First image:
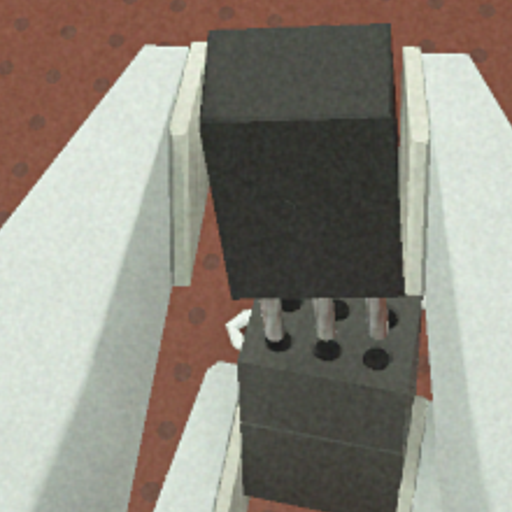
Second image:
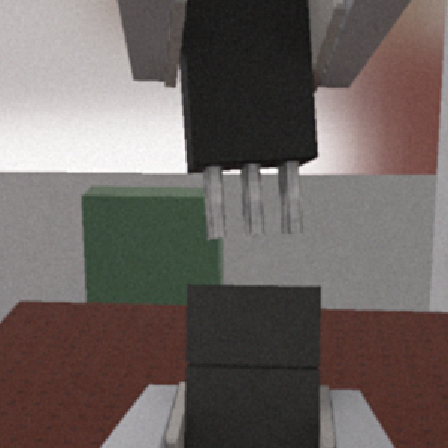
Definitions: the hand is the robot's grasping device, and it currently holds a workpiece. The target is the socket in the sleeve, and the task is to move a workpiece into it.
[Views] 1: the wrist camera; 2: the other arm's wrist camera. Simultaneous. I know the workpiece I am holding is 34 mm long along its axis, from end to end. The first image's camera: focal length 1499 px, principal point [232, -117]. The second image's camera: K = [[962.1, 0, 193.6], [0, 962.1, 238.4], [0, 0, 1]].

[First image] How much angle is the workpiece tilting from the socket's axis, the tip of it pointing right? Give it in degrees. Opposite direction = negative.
+4.9

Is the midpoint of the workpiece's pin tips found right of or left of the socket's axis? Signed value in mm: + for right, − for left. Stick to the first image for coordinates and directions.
-0.5

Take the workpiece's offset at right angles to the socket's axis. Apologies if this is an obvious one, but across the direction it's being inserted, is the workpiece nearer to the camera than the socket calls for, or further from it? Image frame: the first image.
nearer

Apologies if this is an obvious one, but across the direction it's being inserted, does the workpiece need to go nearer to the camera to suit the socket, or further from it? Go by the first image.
further
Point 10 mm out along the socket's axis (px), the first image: [333, 265]
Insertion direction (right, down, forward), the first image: [0.03, 0.80, 0.60]
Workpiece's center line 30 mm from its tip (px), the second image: [239, 12]
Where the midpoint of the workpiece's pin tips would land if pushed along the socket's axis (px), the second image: [253, 285]

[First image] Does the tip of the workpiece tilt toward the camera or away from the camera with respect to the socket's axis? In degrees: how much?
Away, 1.8 degrees

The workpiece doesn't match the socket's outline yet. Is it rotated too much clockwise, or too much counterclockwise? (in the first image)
It's rotated too much counterclockwise.
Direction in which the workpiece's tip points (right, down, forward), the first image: [0.12, 0.78, 0.61]
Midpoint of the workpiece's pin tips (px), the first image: [327, 310]
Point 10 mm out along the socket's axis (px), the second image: [255, 212]
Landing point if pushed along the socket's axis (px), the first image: [326, 350]
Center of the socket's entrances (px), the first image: [332, 327]
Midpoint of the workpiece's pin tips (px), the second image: [254, 236]
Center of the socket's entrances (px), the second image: [254, 285]
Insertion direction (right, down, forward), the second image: [-0.02, 1.00, -0.06]

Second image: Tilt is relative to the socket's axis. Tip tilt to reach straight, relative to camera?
2.5° toward the camera.

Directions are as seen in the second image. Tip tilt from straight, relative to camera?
2.5° away from the camera.
